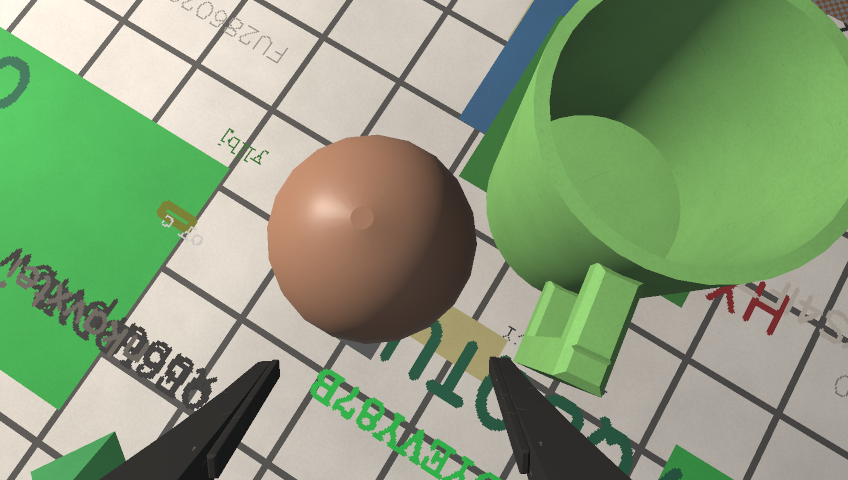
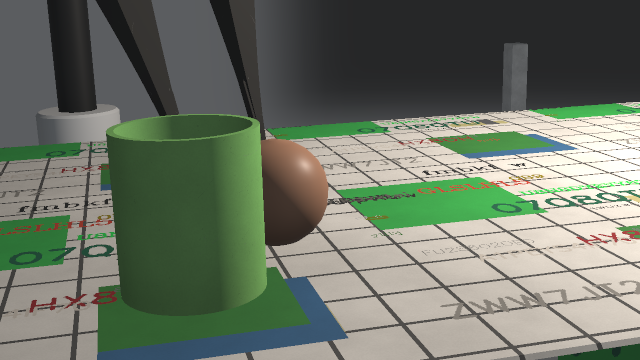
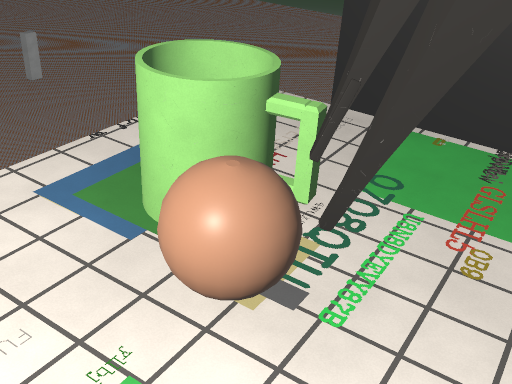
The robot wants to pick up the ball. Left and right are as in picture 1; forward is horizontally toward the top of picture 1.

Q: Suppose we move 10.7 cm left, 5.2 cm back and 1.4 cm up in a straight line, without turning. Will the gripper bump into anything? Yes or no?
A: No
